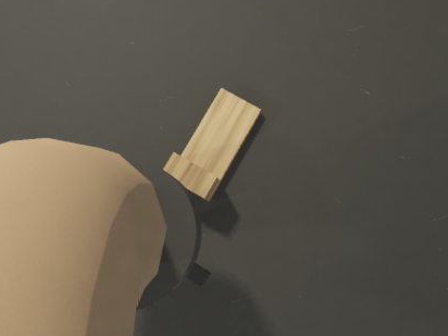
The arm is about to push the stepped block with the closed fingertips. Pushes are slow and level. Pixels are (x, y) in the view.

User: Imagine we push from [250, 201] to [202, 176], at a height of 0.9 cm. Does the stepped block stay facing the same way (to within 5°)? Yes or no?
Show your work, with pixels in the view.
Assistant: In the view, it goes mostly left.
The center of mass is at [205, 157].
The push's line passes below the center of mass.
Pushing left, below the center of mass, turns it clockwise.
Answer: No
